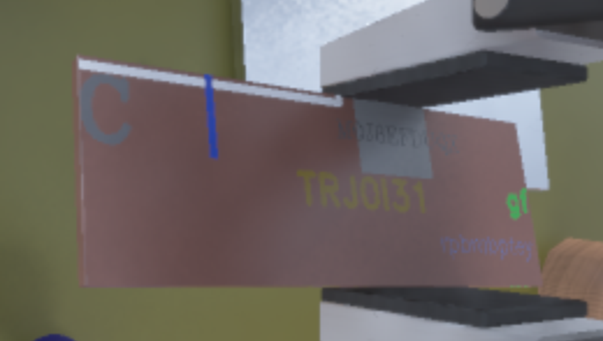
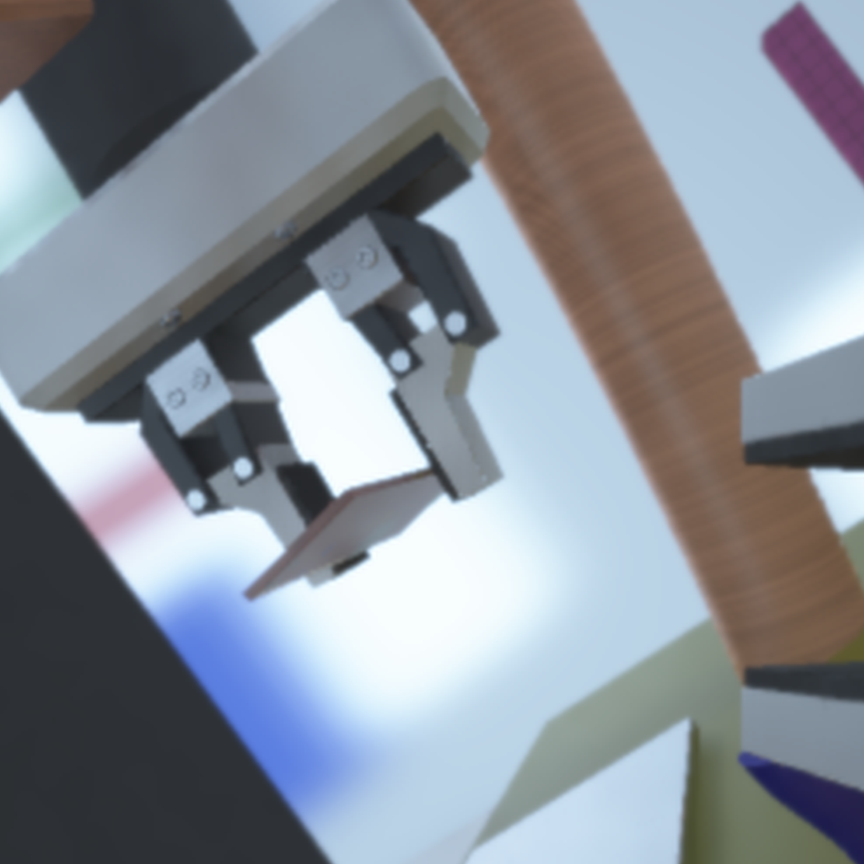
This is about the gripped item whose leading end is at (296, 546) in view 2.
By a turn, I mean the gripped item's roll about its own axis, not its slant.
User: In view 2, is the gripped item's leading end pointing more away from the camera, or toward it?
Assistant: toward

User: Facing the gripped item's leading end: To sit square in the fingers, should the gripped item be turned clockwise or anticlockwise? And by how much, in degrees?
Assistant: 11 deg clockwise

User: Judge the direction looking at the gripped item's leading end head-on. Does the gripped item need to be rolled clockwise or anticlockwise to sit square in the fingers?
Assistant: clockwise

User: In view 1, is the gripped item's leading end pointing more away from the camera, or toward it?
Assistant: toward

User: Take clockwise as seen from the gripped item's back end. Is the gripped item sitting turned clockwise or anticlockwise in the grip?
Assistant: clockwise
